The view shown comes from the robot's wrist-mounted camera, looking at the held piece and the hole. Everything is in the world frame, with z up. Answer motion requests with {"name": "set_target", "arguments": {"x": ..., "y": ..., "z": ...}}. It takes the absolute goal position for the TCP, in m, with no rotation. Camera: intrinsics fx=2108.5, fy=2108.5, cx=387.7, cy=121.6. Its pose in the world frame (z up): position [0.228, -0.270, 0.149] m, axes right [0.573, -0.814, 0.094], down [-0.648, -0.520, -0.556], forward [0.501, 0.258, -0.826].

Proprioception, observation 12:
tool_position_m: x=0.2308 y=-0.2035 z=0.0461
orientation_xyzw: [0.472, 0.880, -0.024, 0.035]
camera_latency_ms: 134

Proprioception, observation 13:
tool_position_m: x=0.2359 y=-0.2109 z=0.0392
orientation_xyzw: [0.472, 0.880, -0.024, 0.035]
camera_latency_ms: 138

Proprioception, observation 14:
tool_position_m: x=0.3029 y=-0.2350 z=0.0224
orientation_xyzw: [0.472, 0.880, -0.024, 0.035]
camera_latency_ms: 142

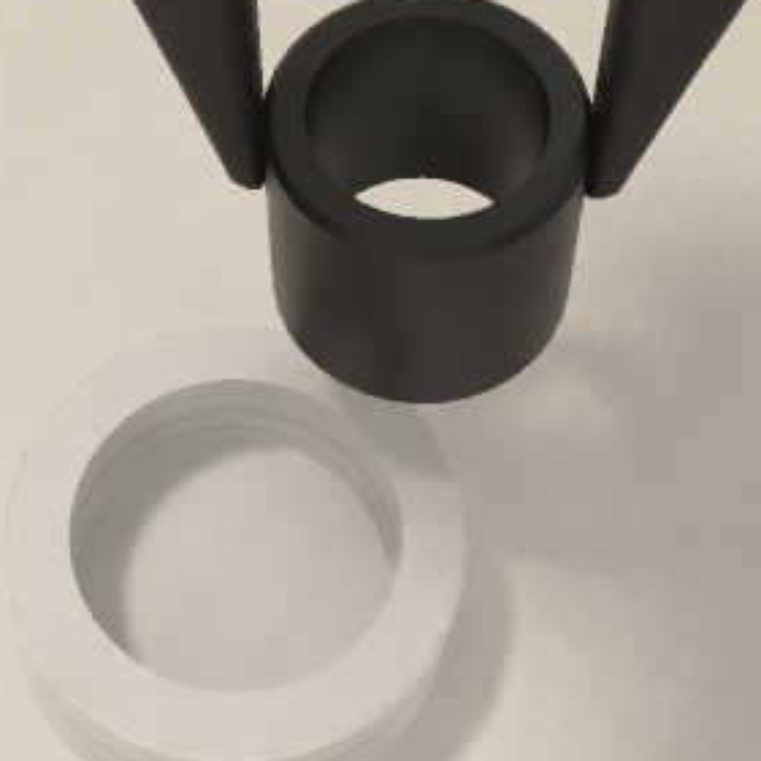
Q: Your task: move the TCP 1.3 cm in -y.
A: {"name": "set_target", "arguments": {"x": 0.3029, "y": -0.2480, "z": 0.0224}}
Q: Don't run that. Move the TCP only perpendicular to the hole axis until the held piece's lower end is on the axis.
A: {"name": "set_target", "arguments": {"x": 0.2820, "y": -0.2338, "z": 0.0224}}
